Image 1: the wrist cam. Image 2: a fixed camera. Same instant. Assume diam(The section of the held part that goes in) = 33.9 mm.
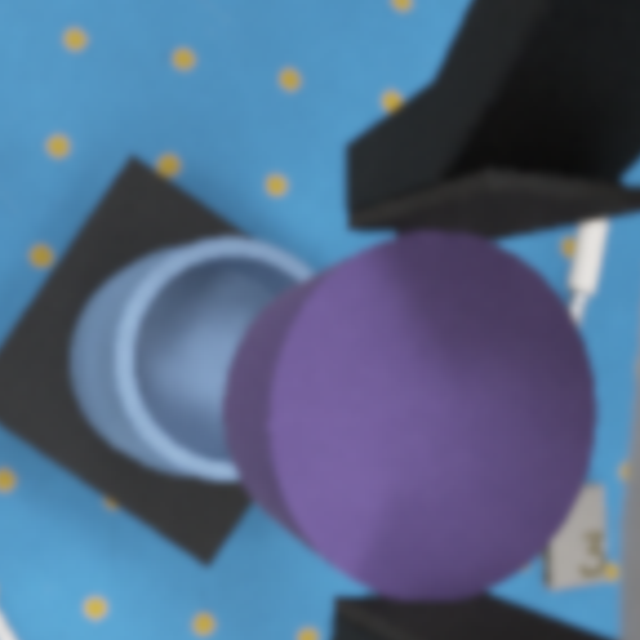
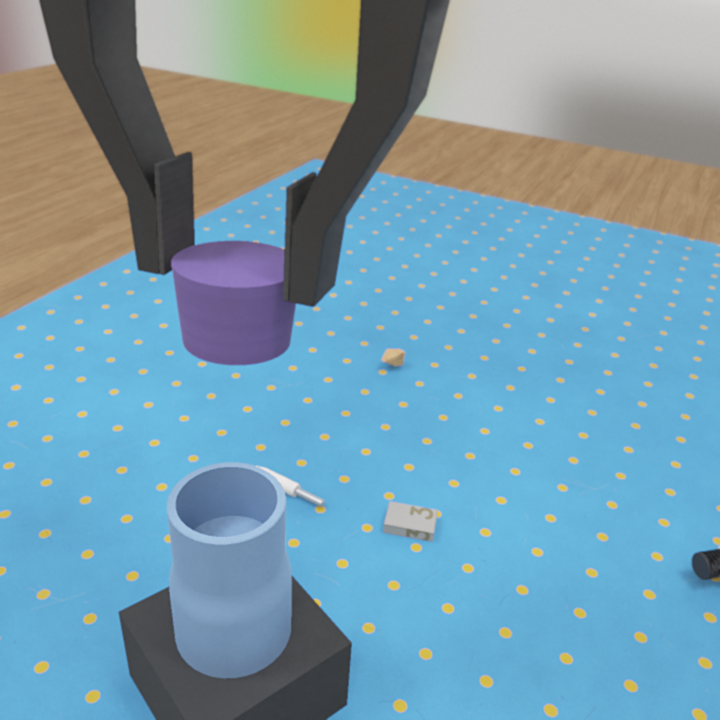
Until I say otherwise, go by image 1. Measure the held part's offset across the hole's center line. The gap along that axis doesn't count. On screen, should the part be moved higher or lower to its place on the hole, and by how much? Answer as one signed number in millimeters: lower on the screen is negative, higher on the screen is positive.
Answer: +6 mm

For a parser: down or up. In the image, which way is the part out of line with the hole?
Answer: down

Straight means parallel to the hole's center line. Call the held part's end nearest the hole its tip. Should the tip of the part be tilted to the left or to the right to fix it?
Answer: The tip should be tilted to the right.

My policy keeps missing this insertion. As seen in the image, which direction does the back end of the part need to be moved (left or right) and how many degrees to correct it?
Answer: Left, 4.2 degrees

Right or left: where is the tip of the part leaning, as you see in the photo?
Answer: left
